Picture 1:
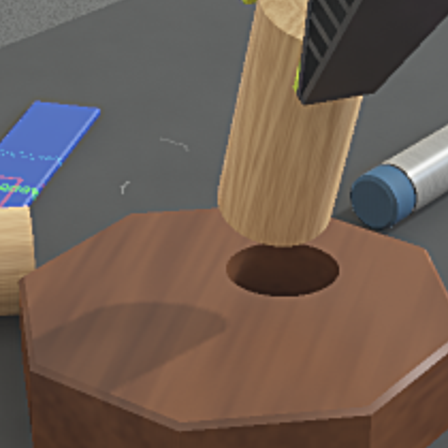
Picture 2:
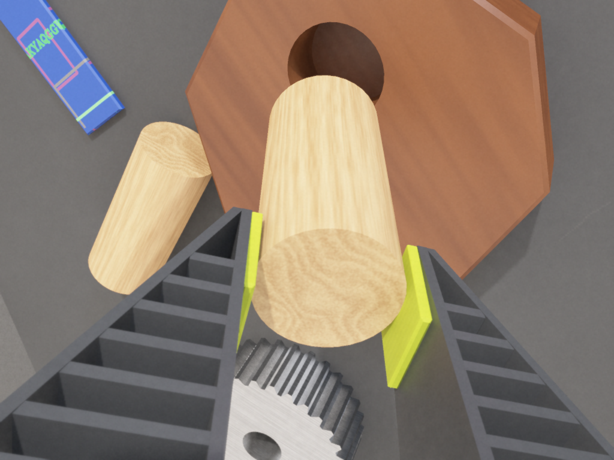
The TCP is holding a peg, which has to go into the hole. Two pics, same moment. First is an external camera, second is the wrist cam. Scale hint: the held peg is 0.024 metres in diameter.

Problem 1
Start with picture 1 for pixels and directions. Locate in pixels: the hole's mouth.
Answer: [282, 268]
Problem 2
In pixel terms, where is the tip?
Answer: [274, 203]
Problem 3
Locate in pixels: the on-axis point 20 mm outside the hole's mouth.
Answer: [284, 185]
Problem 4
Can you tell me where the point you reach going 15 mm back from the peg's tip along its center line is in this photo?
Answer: [286, 152]
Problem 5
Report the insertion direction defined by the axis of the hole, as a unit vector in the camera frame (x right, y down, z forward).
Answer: [-0.02, 0.89, 0.45]
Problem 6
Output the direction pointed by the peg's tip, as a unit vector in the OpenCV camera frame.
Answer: [-0.18, 0.69, 0.70]
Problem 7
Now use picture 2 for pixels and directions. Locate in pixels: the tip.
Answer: [323, 126]
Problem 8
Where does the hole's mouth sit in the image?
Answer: [334, 73]
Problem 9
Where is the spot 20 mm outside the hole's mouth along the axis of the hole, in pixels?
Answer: [305, 100]
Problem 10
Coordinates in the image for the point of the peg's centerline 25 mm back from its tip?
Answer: [325, 187]
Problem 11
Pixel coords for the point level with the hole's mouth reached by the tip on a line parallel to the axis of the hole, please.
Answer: [349, 99]
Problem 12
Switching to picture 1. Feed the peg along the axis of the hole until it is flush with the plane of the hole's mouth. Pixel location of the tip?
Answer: [273, 283]
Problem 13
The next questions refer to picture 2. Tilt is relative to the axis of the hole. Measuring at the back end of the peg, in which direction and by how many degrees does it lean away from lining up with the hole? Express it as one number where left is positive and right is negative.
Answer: -20°
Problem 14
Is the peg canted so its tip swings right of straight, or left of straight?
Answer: Left
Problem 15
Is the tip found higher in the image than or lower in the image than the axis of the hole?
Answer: Lower
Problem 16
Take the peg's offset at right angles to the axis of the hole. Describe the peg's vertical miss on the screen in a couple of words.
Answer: Too far down
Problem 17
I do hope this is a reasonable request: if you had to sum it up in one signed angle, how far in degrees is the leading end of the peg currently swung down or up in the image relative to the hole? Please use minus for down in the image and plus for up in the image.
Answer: +5°
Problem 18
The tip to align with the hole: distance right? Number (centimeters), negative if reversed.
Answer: -0.4
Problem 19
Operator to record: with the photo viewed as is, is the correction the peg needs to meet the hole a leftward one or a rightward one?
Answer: Leftward
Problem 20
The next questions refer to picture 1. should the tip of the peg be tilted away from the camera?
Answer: no
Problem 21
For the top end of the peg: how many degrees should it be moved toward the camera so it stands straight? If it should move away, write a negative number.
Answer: -19°
